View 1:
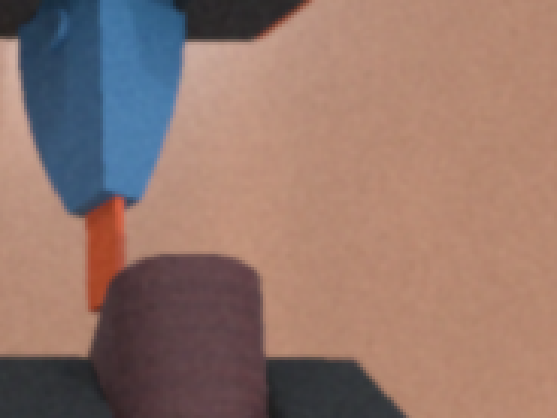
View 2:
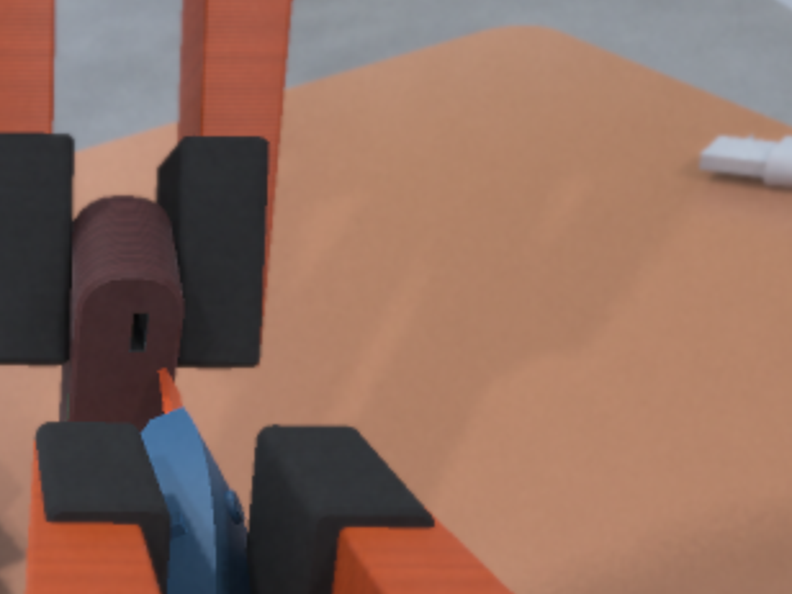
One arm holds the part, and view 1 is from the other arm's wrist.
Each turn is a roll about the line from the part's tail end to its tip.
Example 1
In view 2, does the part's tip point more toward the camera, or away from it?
Away
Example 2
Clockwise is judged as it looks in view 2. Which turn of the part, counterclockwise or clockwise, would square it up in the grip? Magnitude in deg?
Clockwise, 29°
